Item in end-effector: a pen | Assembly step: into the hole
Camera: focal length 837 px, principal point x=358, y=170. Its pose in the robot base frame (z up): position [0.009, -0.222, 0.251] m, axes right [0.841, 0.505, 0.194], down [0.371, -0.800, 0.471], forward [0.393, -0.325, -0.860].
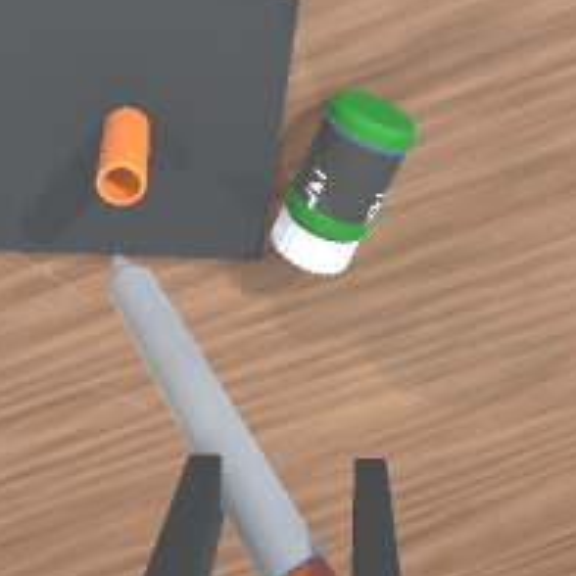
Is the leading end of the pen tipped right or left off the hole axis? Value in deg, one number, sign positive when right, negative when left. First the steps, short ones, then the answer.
Leading end at x=112, y=252
50 mm back along its center line: x=196, y=400
If it were straight, that would be at x=95, y=409
The difference has a component of 100.6 px right
At about 5.64 px/mm, that's 100.6 / 5.64 = 17.8 mm
Its tail end leans asin(17.8 / 50) = 21° that way, so its leading end points left
=> -21
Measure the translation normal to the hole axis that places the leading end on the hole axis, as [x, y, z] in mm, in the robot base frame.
[1.5, -3.1, 0.0]
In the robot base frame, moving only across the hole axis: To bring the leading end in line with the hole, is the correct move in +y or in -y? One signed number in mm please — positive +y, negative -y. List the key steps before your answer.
Move right ≈ 0.4 mm, along [0.95, 0.32, 0.00]
Move away from the camera ≈ 3.4 mm, along [0.32, -0.95, 0.00]
y: 0.4 × 0.32 + 3.4 × -0.95 = -3.1 mm
=> -3.1
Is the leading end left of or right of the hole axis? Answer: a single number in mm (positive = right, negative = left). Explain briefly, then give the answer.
Leading end at x=112, y=252, hole at x=121, y=184
Gap along the axis ≈ 38.3 mm
Pushed straight in, it lands at x=120, y=173
Its miss has a component of 1.6 px left
Scale that way ≈ 3.86 px/mm
Offset = 1.6 / 3.86 = 0.4 mm
=> -0.4
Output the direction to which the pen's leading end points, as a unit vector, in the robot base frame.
[-0.34, -0.11, -0.93]
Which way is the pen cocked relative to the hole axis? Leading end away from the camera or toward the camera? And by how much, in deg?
0 degrees
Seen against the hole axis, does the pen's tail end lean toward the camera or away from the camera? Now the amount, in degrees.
0 degrees
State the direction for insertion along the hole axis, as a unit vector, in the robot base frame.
[0.00, 0.00, -1.00]
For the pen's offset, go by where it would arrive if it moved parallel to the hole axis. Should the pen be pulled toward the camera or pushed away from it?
pushed
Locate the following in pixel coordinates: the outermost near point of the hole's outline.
x=123, y=167
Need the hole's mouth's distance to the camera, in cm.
23.5 cm
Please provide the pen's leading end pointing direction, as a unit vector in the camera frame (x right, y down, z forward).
[-0.52, -0.48, 0.70]
